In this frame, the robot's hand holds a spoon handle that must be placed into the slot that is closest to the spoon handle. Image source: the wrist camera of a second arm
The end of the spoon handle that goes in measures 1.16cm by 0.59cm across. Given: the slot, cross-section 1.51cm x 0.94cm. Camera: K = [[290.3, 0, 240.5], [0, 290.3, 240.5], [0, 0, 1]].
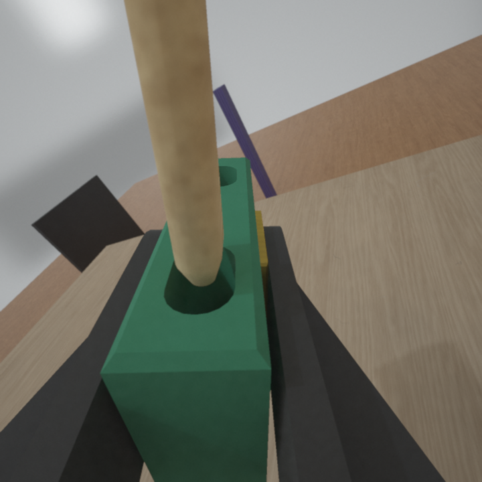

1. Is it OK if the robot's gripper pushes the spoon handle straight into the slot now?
Yes. It's lined up and straight, so push it straight in.
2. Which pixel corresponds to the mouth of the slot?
(202, 274)
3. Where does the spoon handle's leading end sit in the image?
(204, 269)
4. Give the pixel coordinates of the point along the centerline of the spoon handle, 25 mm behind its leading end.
(177, 66)
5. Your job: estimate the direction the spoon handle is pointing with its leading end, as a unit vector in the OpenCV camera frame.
[0.03, 0.84, 0.55]
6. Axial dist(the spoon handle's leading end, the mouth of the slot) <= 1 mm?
yes
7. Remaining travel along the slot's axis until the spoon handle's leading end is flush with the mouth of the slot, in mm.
0.2 mm
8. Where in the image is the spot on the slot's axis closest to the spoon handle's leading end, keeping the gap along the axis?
(202, 273)
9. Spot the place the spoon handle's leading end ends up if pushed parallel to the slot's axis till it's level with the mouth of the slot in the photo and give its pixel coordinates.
(204, 270)
